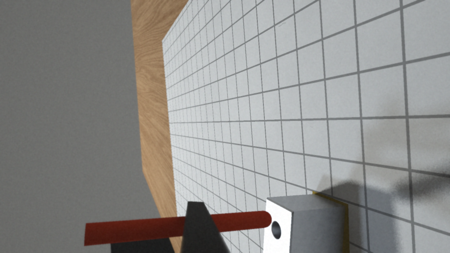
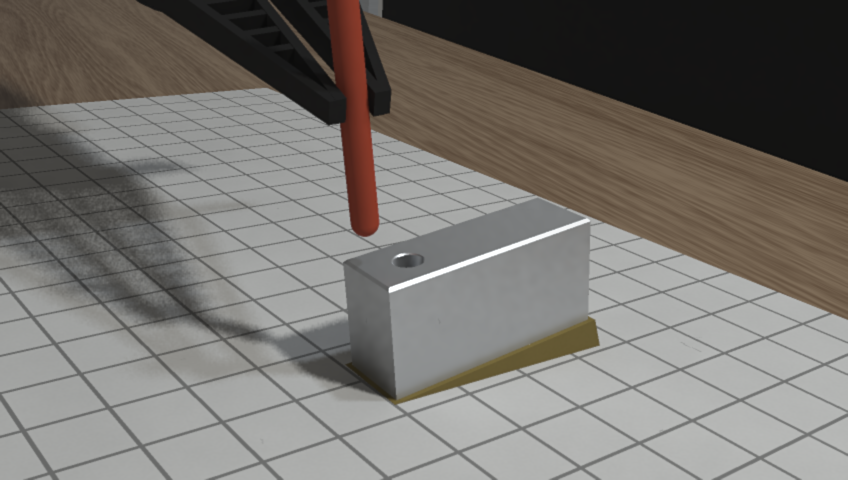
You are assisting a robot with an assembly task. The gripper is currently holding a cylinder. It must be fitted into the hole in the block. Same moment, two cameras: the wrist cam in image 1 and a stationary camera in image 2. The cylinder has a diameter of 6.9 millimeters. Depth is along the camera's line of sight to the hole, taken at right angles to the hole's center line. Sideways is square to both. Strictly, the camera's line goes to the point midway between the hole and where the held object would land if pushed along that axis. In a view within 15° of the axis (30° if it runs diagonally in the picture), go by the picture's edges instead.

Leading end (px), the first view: x=270, y=218
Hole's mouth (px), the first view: x=276, y=230
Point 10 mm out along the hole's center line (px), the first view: x=257, y=232
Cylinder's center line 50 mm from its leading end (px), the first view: x=150, y=228
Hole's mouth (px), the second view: x=408, y=260
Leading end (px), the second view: x=366, y=235
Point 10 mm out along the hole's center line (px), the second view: x=405, y=222
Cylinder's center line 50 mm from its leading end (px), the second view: x=345, y=28
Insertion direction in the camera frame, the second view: [0.05, 0.91, 0.41]
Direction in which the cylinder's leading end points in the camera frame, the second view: [0.07, 0.90, 0.42]
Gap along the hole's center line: 7.1 mm
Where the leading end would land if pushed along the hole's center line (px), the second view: x=368, y=262
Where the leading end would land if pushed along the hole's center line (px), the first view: x=284, y=217
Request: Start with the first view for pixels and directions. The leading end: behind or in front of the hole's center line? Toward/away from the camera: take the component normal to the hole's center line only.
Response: In front
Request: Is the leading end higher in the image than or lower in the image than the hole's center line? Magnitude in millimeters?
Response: Higher, 5.0 mm
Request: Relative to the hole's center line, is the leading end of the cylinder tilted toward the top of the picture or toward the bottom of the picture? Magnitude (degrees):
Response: Down, 1 degree
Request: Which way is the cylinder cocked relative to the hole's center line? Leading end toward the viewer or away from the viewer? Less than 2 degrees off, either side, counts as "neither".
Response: neither
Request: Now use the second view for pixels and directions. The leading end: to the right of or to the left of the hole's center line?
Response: Left
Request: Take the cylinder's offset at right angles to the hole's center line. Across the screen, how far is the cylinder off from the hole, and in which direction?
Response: 9.7 mm to the left
